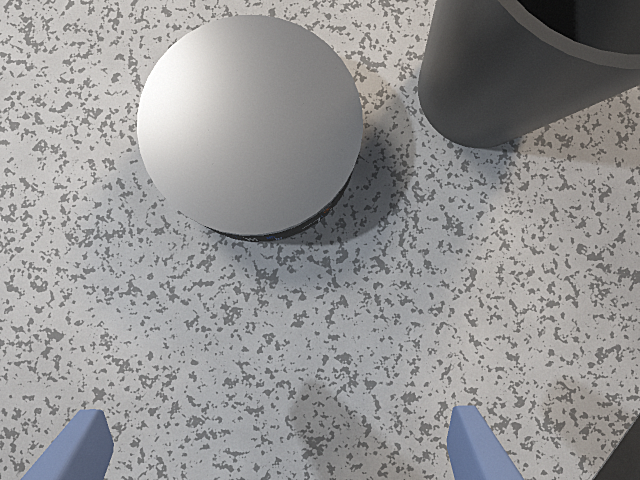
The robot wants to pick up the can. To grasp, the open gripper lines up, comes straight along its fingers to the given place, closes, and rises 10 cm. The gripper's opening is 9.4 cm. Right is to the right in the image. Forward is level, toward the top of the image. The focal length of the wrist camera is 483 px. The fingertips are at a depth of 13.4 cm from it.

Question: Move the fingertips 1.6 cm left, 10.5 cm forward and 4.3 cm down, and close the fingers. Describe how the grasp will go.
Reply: It's held firmly, and lifts cleanly.

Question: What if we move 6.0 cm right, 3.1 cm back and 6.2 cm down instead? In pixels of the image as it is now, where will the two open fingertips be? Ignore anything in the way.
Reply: [322, 460] and [557, 457]

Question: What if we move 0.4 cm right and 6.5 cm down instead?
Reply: [185, 381] and [414, 378]

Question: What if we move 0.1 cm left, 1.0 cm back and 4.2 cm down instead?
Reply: [155, 421] and [415, 419]

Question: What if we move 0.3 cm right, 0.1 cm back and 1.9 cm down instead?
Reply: [145, 414] and [442, 411]

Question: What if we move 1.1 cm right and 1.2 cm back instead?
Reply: [147, 472] and [490, 468]

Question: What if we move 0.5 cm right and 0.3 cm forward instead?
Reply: [127, 416] and [467, 412]

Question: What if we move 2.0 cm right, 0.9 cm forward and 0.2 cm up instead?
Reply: [179, 394] and [523, 391]
